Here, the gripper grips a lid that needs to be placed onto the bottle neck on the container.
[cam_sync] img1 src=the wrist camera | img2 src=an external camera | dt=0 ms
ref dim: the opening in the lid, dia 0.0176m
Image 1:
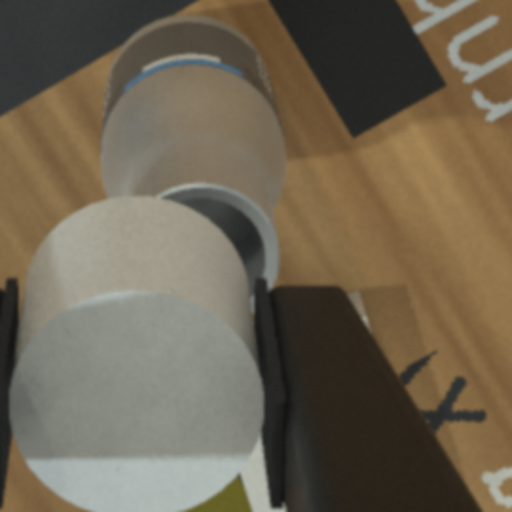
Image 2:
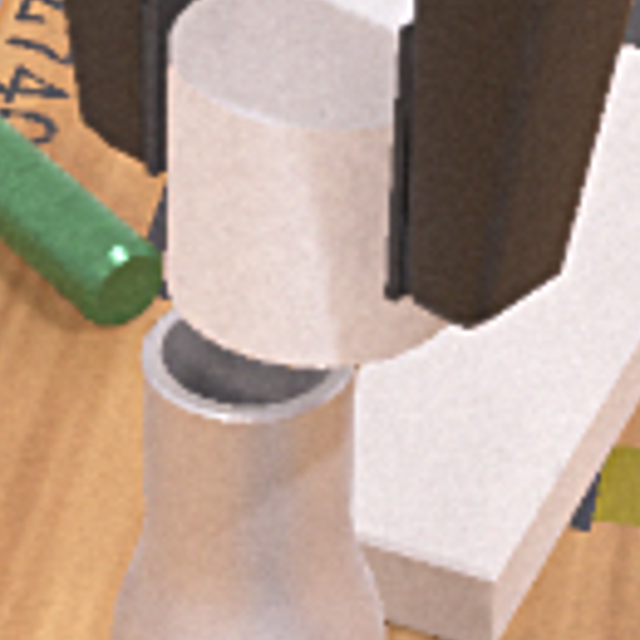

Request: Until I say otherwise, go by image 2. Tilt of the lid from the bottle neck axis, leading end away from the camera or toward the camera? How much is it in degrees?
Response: 2 degrees toward
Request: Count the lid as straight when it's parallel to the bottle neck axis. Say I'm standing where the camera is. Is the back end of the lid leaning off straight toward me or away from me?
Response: Away
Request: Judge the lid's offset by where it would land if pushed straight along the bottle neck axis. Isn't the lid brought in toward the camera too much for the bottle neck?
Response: Yes
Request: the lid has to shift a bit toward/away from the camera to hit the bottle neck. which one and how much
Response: away, 4.1 mm
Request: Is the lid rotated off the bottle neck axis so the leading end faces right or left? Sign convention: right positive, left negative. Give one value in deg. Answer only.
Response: -1
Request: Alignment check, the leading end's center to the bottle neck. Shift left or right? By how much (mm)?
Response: 4.7 mm left
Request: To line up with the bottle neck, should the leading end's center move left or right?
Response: left
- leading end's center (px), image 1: (136, 299)
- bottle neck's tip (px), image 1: (200, 259)
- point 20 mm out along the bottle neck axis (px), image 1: (207, 350)
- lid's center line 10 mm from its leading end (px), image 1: (136, 351)
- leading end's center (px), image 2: (315, 282)
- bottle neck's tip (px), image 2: (248, 351)
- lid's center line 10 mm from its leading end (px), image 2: (319, 163)
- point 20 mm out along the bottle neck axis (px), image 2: (248, 125)
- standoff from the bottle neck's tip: 9.4 mm
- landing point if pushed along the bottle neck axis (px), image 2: (313, 387)
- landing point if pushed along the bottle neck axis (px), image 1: (137, 259)
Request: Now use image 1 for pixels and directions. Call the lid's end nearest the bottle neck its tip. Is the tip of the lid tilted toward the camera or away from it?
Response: toward
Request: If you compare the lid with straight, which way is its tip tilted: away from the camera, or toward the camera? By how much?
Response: Toward the camera, 2 degrees
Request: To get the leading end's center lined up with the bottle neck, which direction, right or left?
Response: right
